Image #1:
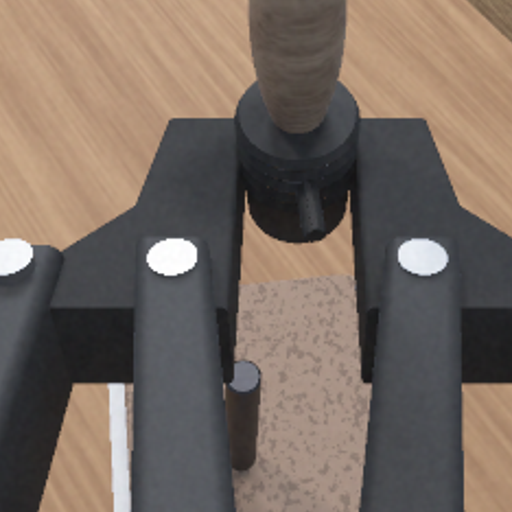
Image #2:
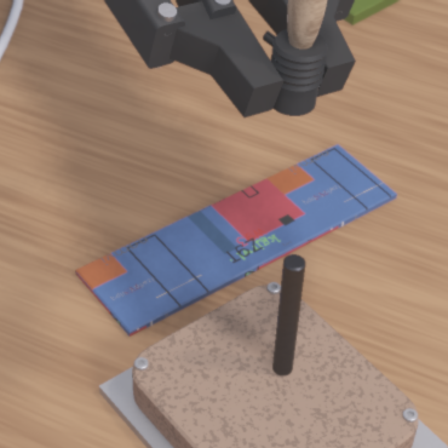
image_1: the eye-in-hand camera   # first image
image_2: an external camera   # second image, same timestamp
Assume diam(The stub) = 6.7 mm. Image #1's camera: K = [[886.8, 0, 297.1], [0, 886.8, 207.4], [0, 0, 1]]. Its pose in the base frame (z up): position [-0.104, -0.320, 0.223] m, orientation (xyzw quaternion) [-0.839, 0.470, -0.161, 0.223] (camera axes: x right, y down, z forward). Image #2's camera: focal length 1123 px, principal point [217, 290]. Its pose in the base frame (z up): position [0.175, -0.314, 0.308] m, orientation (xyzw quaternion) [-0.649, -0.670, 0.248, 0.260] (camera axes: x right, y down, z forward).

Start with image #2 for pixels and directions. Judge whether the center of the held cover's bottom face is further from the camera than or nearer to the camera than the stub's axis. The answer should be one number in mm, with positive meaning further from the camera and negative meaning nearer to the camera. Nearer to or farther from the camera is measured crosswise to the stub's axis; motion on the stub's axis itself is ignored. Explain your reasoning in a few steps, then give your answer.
Image #2: bottom at [291, 102], stub at [294, 261]
Image #1: bottom at [297, 201], stub at [243, 376]
Let g be the gap along the axis, d the offset away from image #2's camera, and s the offset to the right in image #2
s ≈ -5.4 mm
In image #2 it looks 39.9 mm out along the axis: 0.69 g + 0.72 d + 0.01 s = 39.9
In image #1 it looks 21.2 mm out along the axis: 0.36 g - 0.75 d + 0.56 s = 21.2
Solving: g = 61.0 mm, d = -3.0 mm
=> -3.0
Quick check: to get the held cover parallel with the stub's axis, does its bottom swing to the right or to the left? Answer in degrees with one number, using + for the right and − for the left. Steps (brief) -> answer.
Bottom at [291, 102]
20 mm back along its center line: [302, 34]
If it were straight, that would be at [297, 35]
The difference has a component of 4.1 px to the right
At about 4.18 px/mm, that's 4.1 / 4.18 = 1.0 mm
Its top leans asin(1.0 / 20) = 3° that way, so its bottom points to the left
=> +3
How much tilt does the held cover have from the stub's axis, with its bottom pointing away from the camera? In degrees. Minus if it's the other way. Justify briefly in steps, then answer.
If it were straight, the held cover would be seen about 52° from end-on
It's seen about 54° from end-on
Its top leans 54 - 52 = 2° further from the camera, so its bottom points nearer to the camera
=> -2
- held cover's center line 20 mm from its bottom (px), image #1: [297, 99]
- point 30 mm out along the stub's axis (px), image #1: [244, 304]
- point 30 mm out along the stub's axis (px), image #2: [303, 186]
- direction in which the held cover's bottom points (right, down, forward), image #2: [-0.08, 0.69, 0.72]
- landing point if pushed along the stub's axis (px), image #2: [275, 267]
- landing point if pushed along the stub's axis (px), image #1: [277, 379]
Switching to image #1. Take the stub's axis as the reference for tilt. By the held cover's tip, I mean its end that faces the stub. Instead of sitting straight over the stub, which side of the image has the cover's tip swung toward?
Right
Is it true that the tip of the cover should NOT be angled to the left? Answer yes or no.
no
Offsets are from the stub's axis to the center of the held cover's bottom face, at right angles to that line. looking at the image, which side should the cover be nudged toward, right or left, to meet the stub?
left
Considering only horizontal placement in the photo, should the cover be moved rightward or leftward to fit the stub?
It should be moved leftward.
